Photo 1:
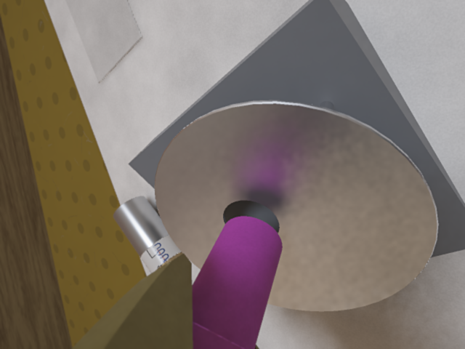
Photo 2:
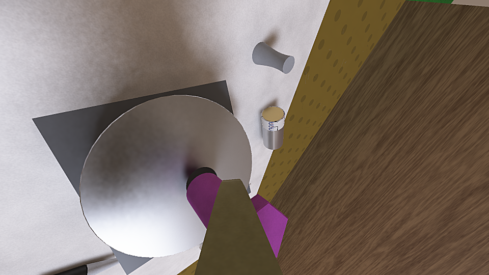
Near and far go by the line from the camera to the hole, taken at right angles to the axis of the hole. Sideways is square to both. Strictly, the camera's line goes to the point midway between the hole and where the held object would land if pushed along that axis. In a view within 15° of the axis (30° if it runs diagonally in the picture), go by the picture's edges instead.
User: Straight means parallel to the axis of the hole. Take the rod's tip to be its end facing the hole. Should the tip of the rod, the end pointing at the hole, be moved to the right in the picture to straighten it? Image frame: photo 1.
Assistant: No
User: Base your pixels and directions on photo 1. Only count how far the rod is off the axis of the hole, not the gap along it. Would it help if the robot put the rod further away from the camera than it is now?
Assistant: Yes
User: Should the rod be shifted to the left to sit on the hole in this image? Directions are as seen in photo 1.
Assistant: Yes
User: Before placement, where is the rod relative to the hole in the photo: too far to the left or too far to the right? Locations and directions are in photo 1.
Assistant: It's too far to the right.
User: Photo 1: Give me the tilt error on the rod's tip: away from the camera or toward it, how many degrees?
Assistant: Away from the camera, 3°
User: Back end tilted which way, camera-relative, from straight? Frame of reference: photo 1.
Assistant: Toward the camera.
